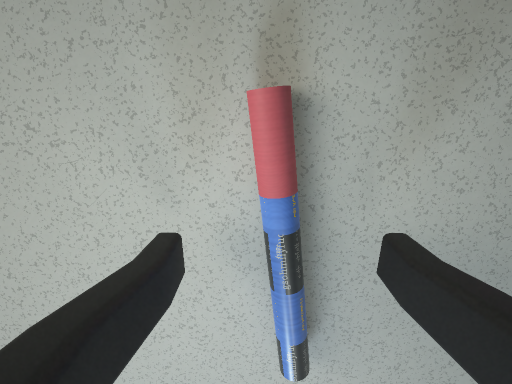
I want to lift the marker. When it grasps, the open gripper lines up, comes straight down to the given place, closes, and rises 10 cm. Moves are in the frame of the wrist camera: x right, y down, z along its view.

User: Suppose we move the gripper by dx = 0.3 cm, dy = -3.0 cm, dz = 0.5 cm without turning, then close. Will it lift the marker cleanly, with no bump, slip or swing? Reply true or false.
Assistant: true

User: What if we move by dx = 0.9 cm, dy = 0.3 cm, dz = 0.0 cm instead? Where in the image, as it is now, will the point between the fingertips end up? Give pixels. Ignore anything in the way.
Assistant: (304, 262)

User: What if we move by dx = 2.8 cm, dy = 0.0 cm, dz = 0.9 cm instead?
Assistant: (345, 250)

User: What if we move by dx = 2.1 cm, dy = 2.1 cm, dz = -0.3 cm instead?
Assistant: (336, 312)

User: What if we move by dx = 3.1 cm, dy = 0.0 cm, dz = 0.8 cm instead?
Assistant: (352, 250)
